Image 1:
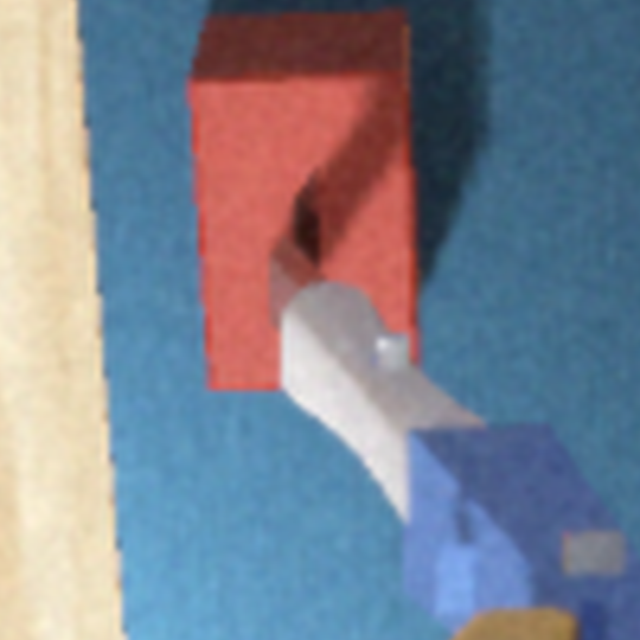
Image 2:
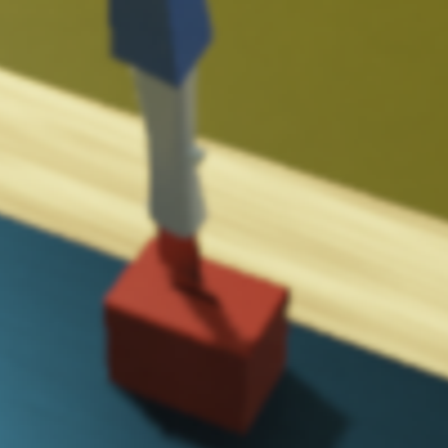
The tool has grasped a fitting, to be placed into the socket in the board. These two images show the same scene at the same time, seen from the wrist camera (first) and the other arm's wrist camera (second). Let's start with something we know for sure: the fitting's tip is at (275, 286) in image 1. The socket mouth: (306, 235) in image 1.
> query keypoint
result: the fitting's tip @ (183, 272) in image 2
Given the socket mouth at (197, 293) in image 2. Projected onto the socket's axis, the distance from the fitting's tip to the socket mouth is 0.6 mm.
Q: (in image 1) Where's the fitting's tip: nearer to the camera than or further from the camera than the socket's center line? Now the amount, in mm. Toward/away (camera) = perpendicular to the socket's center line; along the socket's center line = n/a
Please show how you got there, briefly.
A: Image 1: leading end at (275, 286), socket at (306, 235)
Image 2: leading end at (183, 272), socket at (197, 293)
Let g be the gap along the axis, d the offset away from image 1's camera, and s the offset to the right in image 1
s ≈ -1.6 mm
In image 1 it looks 3.5 mm out along the axis: 0.3 g + 0.95 d + 0.01 s = 3.5
In image 2 it looks 2.8 mm out along the axis: 0.68 g + 0.41 d - 0.6 s = 2.8
Solving: g = 0.6 mm, d = 3.5 mm
So: further, 3.5 mm

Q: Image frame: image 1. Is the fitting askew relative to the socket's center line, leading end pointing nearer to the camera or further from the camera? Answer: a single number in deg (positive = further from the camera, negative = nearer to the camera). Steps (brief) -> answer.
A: Leading end at (275, 286)
50 mm back along its center line: (484, 517)
If it were straight, that would be at (236, 605)
The difference has a component of 99.7 px nearer to the camera
At about 18.51 px/mm, that's 99.7 / 18.51 = 5.4 mm
Its back end leans asin(5.4 / 50) = 6° that way, so its leading end points further from the camera
So: 6

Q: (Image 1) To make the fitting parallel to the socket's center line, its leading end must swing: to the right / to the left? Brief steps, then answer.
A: Leading end at (275, 286)
50 mm back along its center line: (484, 517)
If it were straight, that would be at (236, 605)
The difference has a component of 236.9 px to the right
At about 20.13 px/mm, that's 236.9 / 20.13 = 11.8 mm
Its back end leans asin(11.8 / 50) = 14° that way, so its leading end points to the left
So: right
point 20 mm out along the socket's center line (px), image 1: (296, 338)
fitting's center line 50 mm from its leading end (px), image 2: (160, 36)
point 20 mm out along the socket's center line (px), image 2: (199, 180)
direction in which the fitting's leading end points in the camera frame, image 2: [0.04, 0.34, 0.94]
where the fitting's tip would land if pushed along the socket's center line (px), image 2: (183, 275)
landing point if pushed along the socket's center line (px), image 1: (275, 283)

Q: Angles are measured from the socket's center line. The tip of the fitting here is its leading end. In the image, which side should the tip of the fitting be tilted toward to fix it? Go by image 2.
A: Left

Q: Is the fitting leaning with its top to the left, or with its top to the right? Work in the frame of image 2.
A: Top to the left
